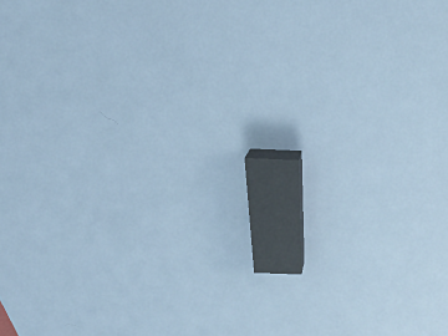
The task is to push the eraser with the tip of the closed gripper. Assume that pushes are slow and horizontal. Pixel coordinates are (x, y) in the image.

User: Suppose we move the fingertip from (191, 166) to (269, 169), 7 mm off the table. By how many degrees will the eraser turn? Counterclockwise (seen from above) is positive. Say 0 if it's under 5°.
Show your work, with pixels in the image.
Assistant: In the image, it goes mostly right.
The center of mass is at (277, 214).
The push's line passes above the center of mass.
Pushing right, above the center of mass, turns it clockwise.
Answer: -23
